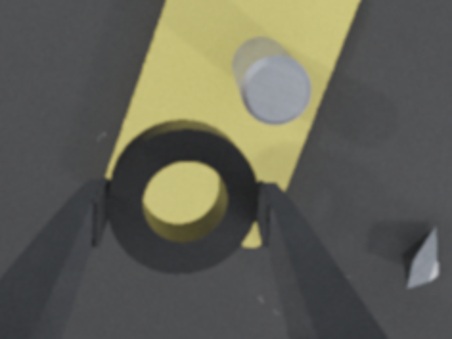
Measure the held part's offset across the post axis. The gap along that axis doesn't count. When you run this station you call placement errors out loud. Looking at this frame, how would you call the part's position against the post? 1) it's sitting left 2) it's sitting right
1
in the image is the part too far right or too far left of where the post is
too far left
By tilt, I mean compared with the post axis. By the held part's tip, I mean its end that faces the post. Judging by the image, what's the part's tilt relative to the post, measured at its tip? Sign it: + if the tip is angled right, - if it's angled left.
-7°
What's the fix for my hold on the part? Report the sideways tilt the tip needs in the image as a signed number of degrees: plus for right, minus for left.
7°
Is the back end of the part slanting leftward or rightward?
It slants rightward.
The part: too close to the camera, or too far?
Too far
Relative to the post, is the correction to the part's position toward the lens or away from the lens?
Toward the lens
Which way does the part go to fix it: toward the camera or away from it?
Toward the camera, 24.2 mm.
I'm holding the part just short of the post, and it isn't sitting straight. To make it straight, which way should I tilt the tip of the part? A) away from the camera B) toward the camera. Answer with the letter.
B
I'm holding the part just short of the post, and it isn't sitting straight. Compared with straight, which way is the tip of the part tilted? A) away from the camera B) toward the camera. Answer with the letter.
A
